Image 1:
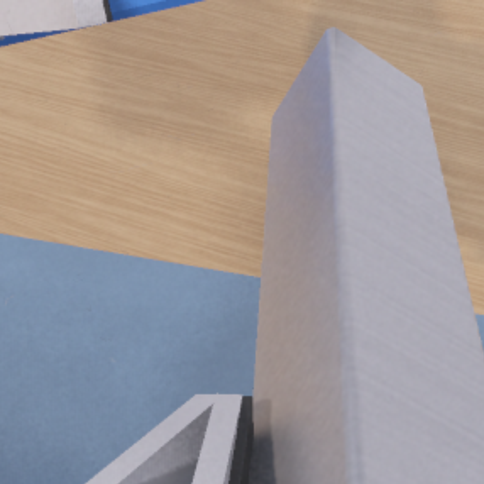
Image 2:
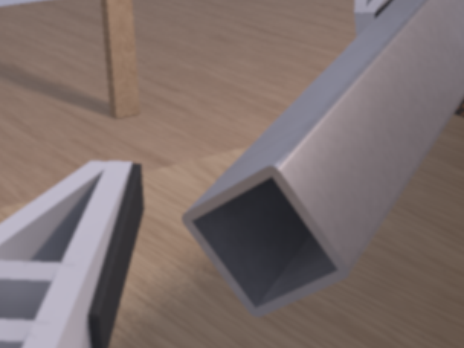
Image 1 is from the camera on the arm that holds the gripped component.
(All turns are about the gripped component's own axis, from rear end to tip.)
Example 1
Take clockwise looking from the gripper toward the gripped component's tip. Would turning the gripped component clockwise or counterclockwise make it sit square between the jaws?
counterclockwise
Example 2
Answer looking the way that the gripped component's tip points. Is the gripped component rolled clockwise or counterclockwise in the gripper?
clockwise
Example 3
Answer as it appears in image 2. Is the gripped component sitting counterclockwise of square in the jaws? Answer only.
yes
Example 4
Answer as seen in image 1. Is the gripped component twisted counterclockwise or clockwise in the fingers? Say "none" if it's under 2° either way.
clockwise
